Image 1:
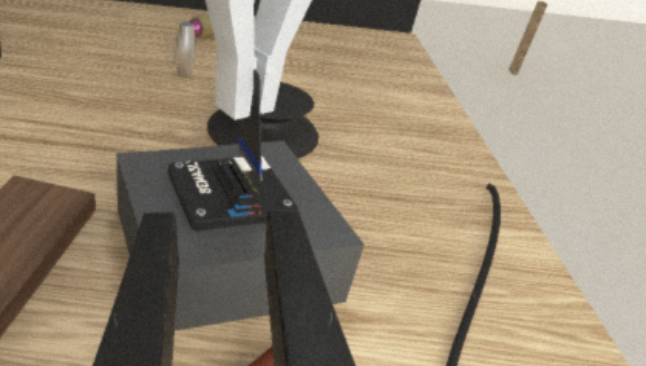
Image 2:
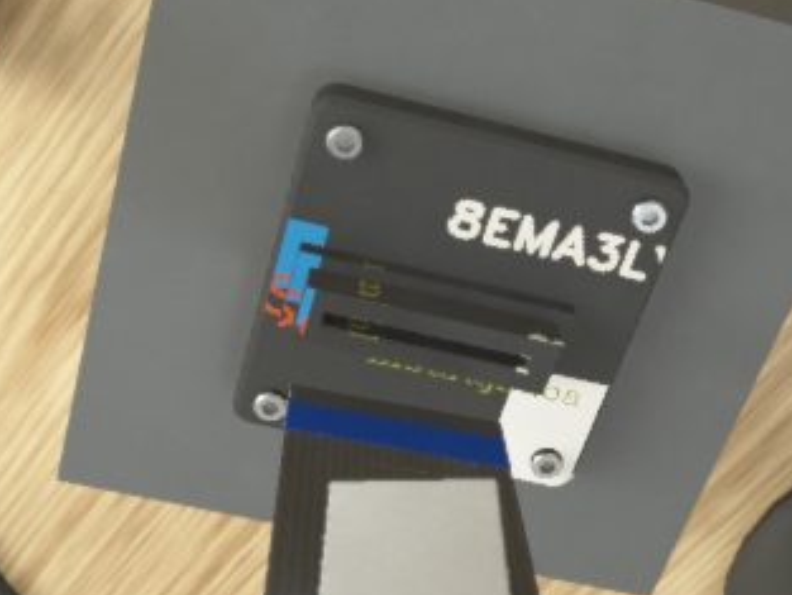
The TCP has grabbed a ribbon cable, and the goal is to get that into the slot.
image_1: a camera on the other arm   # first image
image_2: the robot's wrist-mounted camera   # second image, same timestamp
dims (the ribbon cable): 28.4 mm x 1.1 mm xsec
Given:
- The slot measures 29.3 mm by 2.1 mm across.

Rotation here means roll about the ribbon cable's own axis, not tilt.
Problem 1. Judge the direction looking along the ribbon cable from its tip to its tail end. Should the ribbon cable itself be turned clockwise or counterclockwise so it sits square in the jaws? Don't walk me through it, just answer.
Clockwise

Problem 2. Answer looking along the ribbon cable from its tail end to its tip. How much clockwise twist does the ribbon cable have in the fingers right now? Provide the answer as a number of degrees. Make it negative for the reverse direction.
14

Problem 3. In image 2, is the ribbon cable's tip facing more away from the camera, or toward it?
Away

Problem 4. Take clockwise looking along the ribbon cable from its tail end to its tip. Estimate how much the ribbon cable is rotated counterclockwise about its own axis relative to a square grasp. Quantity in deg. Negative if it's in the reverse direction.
-14

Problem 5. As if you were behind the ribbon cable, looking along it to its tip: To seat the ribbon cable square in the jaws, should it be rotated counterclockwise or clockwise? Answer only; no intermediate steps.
Counterclockwise
